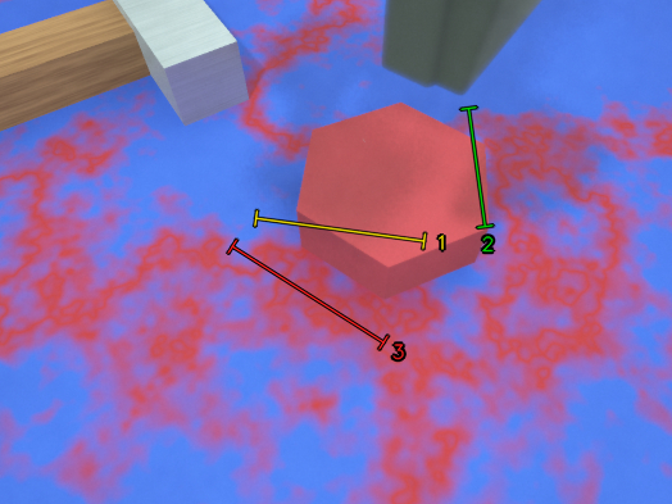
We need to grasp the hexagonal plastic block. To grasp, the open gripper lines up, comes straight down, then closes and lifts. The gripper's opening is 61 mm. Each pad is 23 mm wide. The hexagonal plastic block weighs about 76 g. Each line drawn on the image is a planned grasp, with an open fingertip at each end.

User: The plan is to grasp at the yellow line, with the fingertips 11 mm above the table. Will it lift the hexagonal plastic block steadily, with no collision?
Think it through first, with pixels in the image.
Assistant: Open fingertips: [256, 218] and [424, 241]
Way in: a finger hits the hexagonal plastic block at [449, 195].
Answer: No
